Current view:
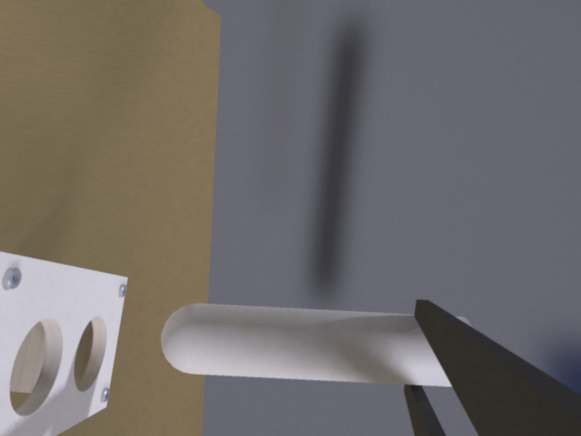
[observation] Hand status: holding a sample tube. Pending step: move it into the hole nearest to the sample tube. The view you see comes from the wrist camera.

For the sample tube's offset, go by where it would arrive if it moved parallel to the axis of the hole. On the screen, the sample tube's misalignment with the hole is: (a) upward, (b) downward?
(a) upward
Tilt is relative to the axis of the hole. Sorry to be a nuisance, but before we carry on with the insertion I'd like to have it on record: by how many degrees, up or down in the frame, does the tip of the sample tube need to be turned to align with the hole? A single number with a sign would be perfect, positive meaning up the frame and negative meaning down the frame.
+2°
